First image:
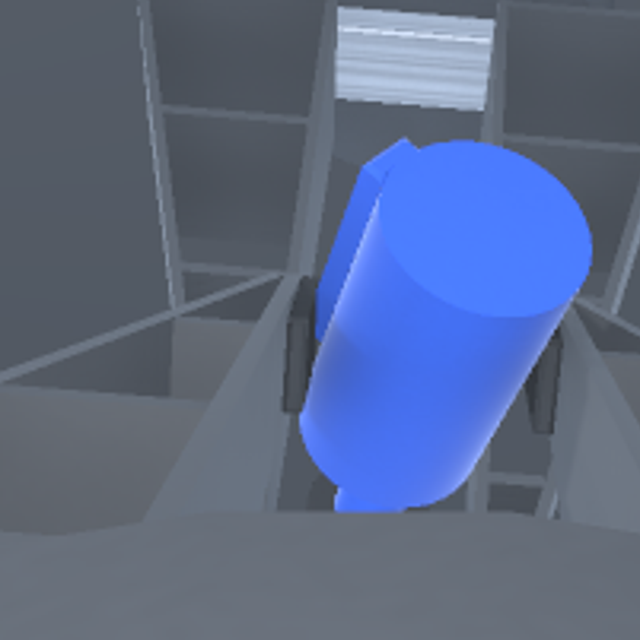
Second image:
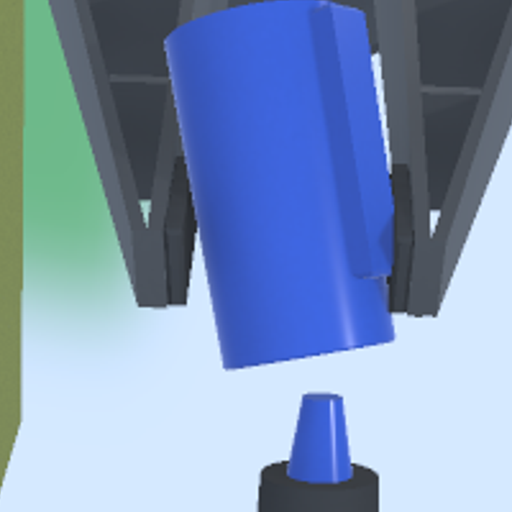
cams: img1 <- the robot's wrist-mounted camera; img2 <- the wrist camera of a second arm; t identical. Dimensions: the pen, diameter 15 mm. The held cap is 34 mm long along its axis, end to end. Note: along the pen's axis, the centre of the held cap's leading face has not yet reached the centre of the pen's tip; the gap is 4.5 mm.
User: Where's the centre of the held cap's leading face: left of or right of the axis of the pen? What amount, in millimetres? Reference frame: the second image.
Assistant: Left, 1.6 mm

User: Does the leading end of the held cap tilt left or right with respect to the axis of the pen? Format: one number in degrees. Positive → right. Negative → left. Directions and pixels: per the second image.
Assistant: 12

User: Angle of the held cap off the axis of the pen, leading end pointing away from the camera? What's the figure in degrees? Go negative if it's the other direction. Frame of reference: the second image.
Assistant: -9
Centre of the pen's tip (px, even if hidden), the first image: (372, 452)
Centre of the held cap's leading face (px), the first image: (389, 425)
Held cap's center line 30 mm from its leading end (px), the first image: (472, 255)
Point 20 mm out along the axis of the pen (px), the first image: (381, 318)
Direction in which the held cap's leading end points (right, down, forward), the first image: [-0.25, 0.62, 0.75]
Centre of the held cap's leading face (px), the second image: (309, 356)
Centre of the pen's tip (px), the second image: (322, 396)
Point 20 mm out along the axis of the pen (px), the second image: (330, 210)
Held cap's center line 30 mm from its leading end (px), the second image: (262, 72)
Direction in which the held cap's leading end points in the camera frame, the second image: [0.17, 0.97, 0.18]
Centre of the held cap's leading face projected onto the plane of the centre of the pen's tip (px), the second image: (308, 396)
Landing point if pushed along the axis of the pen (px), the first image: (387, 453)

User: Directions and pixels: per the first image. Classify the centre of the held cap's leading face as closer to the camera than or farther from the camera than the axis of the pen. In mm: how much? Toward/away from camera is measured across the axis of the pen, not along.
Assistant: 0.0 mm
